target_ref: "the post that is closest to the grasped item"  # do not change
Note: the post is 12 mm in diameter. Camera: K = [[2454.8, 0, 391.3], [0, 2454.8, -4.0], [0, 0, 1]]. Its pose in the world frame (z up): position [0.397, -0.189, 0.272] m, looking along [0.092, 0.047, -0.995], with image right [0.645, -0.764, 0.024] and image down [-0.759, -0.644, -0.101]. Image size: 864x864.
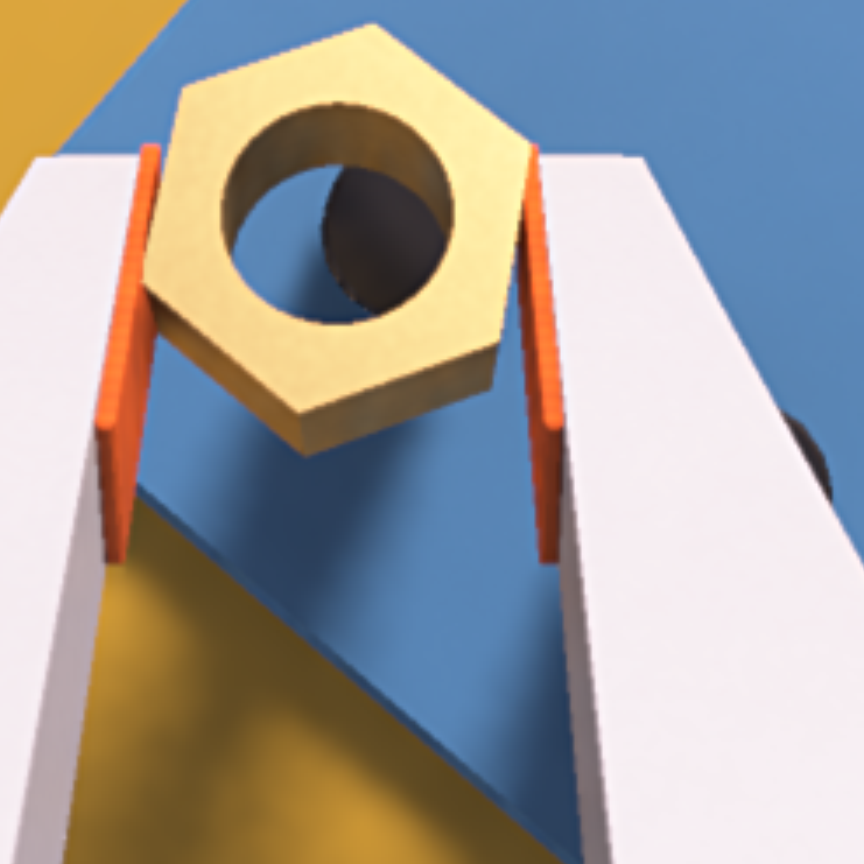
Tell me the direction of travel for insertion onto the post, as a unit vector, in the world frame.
[0.00, 0.00, -1.00]
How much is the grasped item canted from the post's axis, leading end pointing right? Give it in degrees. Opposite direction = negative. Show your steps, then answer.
Leading end at [341, 269]
10 mm back along its center line: [337, 212]
If it were straight, that would be at [341, 271]
The difference has a component of 4.2 px left
At about 18.74 px/mm, that's 4.2 / 18.74 = 0.2 mm
Its back end leans asin(0.2 / 10) = 1° that way, so its leading end points right
Answer: 1
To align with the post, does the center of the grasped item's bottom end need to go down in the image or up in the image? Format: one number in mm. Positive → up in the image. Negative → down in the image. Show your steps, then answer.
Leading end at [341, 269], post at [419, 227]
Gap along the axis ≈ 6.1 mm
Pushed straight on, it lands at [340, 268]
Its miss has a component of 40.8 px down in the image
Scale that way ≈ 16.81 px/mm
Offset = 40.8 / 16.81 = 2.4 mm
Answer: 2.4
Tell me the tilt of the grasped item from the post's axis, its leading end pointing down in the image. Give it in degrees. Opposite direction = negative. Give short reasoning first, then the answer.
Leading end at [341, 269]
10 mm back along its center line: [337, 212]
If it were straight, that would be at [341, 271]
The difference has a component of 58.2 px up in the image
At about 18.83 px/mm, that's 58.2 / 18.83 = 3.1 mm
Its back end leans asin(3.1 / 10) = 18° that way, so its leading end points down in the image
Answer: 18
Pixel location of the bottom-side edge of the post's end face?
[420, 324]
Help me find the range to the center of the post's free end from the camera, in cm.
14.8 cm
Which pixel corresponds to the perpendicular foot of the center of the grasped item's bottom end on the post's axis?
[423, 226]
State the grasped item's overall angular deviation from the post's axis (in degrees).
18
